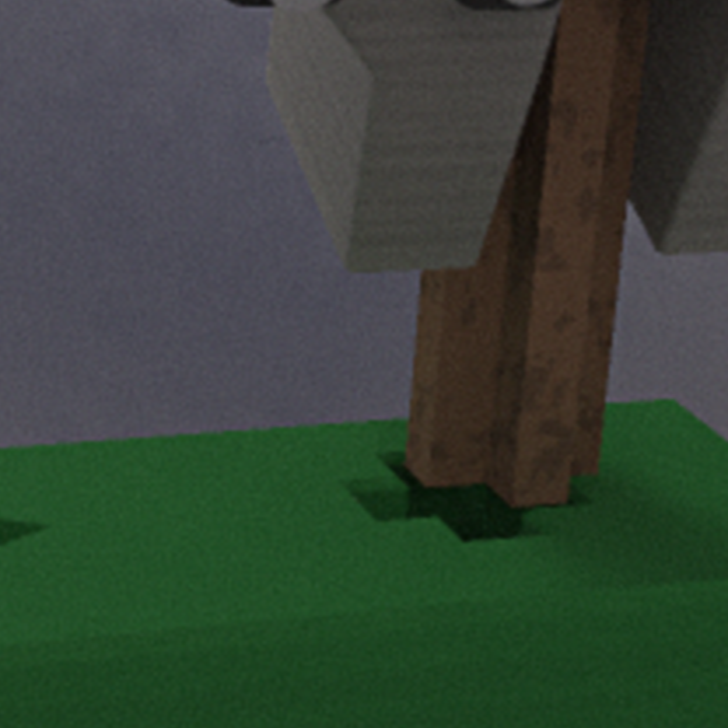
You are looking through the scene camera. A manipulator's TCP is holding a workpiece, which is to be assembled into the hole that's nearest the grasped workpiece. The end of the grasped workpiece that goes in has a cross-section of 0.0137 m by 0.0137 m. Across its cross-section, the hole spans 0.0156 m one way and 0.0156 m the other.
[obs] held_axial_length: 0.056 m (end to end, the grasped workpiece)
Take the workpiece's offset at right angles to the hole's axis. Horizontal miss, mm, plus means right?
2 mm

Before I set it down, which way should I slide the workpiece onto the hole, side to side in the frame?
Left

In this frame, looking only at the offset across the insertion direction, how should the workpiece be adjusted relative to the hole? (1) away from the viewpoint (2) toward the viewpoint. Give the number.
2

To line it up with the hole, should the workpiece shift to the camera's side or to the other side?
the camera's side
